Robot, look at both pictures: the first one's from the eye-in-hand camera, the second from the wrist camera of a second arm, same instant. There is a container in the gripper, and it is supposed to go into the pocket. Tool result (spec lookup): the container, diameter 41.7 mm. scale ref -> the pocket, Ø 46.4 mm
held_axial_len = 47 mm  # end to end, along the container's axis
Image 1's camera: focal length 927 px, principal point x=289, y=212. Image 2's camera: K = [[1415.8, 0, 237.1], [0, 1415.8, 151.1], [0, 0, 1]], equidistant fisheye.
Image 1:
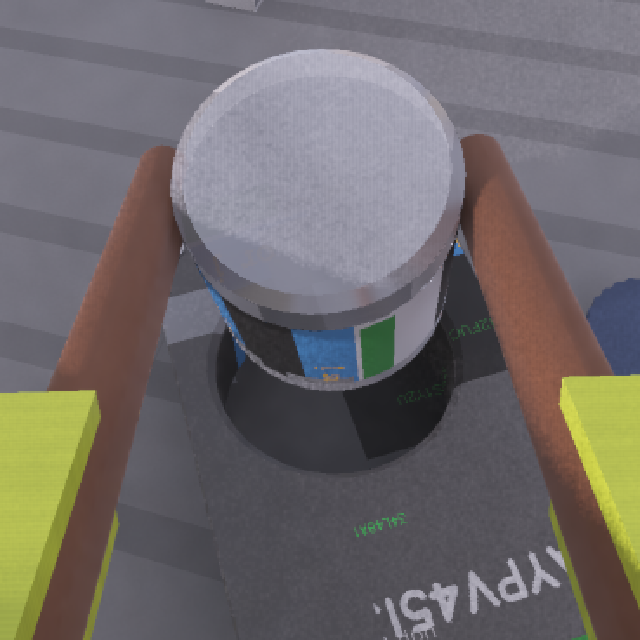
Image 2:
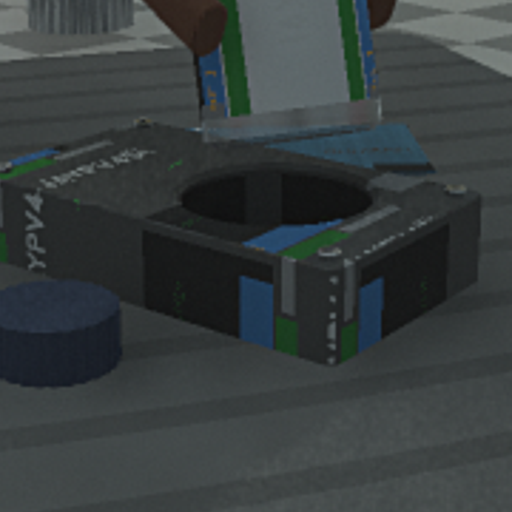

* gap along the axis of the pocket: 14.8 mm
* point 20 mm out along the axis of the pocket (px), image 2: x=276, y=111
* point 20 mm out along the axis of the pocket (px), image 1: x=332, y=296
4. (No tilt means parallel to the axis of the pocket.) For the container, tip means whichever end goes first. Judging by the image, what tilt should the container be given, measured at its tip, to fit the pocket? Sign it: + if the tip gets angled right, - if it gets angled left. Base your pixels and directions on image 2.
-7.7°
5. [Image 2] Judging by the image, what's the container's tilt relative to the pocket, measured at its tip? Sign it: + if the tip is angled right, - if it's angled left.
7.7°
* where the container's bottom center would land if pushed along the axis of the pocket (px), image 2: x=293, y=199
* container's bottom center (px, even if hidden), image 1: x=332, y=281
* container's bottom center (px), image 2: x=294, y=139
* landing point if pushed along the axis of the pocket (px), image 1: x=333, y=326
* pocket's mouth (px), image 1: x=334, y=356
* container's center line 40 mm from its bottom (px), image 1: x=318, y=188
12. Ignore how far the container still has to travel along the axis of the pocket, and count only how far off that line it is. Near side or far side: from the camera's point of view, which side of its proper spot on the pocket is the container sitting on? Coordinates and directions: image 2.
Near side
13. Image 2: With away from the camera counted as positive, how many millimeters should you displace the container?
5.5 mm
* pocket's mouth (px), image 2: x=276, y=192
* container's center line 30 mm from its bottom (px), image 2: x=277, y=11
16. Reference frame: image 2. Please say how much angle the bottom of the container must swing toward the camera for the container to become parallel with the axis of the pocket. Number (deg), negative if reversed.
-14.7
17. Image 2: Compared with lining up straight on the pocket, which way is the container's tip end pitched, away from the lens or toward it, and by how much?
Toward the lens, 14.7°
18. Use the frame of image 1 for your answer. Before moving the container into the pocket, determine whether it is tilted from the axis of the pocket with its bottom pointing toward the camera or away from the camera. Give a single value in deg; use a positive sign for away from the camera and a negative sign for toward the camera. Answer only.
16.4
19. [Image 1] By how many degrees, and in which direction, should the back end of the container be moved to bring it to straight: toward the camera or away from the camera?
16.4°, away from the camera
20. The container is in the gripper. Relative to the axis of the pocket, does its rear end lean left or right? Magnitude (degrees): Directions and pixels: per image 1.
left, 2.5°
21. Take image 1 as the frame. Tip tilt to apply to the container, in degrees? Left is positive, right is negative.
+2.5°
